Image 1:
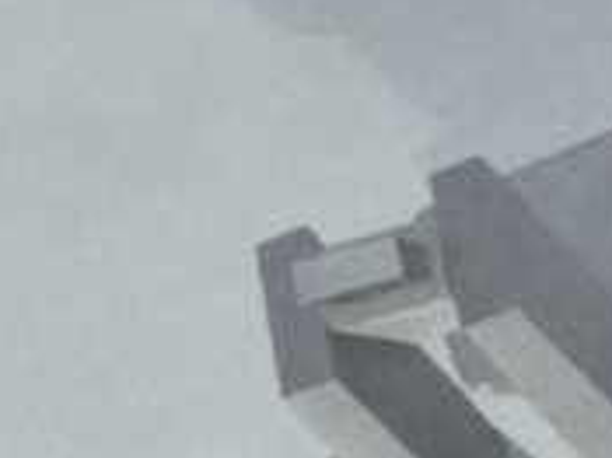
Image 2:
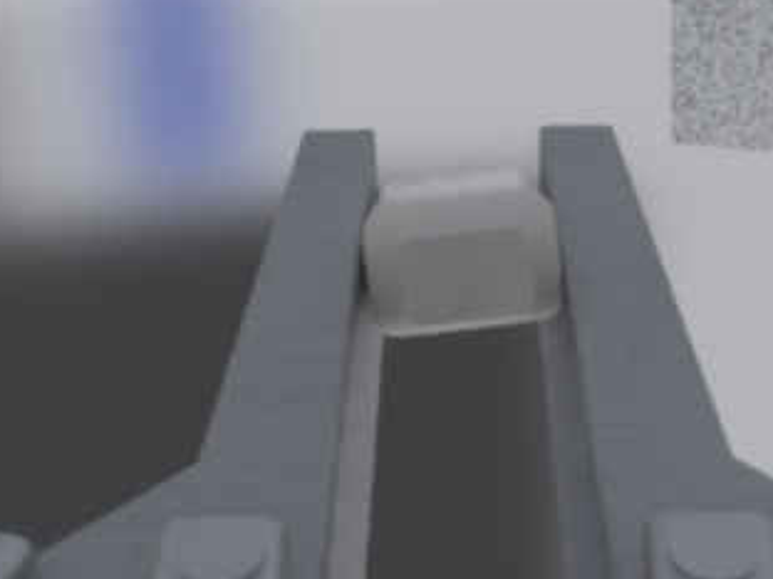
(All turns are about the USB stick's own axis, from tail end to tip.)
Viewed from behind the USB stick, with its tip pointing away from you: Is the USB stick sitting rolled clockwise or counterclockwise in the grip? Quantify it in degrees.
counterclockwise, 6 deg

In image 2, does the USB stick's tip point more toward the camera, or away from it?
away

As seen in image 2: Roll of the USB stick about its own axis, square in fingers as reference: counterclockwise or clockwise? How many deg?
counterclockwise, 6 deg
